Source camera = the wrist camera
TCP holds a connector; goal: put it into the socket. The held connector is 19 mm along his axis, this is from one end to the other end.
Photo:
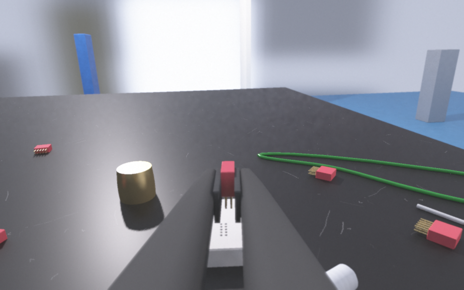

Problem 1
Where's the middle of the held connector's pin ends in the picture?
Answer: (228, 203)

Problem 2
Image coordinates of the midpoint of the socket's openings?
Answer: (223, 229)

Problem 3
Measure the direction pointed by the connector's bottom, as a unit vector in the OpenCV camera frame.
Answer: [0.02, 0.95, 0.30]

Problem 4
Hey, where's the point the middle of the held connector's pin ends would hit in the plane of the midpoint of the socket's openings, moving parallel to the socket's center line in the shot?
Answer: (229, 237)

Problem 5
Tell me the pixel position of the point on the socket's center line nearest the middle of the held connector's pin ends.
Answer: (222, 196)

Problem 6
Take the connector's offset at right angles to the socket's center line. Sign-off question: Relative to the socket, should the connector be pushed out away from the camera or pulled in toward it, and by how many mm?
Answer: Out away from the camera, 7 mm

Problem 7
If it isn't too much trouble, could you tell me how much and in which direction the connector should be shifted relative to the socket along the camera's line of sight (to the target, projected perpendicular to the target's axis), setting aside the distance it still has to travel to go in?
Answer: 7 mm away from the camera

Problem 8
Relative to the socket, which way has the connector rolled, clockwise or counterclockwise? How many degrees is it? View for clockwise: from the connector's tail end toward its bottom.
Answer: 3° clockwise

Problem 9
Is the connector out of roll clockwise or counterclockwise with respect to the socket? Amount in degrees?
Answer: 3° clockwise

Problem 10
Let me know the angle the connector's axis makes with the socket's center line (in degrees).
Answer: 0
